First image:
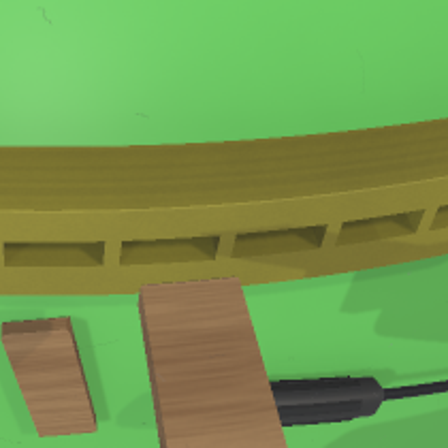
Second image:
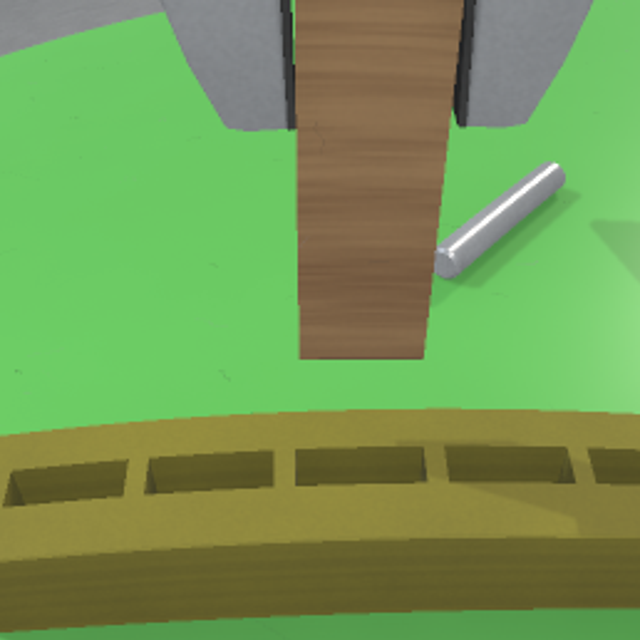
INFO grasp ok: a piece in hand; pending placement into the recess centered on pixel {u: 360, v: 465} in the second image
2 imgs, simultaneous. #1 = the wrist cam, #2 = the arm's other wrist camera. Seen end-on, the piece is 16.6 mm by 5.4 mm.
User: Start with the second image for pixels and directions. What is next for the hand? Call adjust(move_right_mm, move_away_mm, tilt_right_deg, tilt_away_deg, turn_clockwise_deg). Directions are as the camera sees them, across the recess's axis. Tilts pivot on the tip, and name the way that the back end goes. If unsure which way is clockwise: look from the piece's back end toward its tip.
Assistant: adjust(0.2, -7.6, -1, 0, 0)

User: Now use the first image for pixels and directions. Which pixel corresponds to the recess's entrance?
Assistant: (169, 251)

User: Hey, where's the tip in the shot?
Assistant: (187, 287)

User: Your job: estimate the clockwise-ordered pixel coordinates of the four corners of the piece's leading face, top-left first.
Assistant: (144, 284), (232, 276), (228, 289), (142, 297)

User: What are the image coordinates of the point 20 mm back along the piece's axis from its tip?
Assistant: (208, 382)

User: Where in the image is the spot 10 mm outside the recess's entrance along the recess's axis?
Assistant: (176, 290)

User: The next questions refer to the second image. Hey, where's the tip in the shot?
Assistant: (360, 350)

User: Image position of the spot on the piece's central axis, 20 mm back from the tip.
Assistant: (366, 228)

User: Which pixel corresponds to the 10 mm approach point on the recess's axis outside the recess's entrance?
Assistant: (361, 415)

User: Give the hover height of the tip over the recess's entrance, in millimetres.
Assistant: 15.2

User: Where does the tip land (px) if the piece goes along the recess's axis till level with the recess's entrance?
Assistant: (359, 428)

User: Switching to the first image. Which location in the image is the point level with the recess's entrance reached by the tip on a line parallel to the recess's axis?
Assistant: (175, 225)

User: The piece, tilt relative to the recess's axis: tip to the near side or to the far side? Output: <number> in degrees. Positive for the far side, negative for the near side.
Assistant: 0

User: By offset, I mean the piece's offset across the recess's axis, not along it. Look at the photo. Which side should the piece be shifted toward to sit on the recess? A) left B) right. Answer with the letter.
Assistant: A
